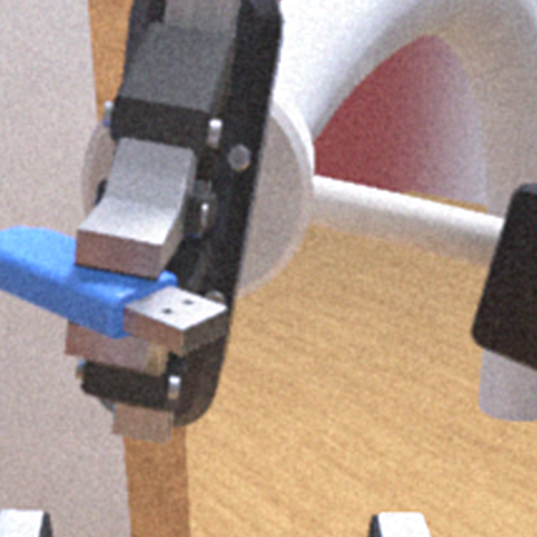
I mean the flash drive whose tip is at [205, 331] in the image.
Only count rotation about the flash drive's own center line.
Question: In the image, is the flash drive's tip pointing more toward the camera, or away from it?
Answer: Toward

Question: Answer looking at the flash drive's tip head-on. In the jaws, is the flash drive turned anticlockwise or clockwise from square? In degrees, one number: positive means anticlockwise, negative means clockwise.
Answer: +7
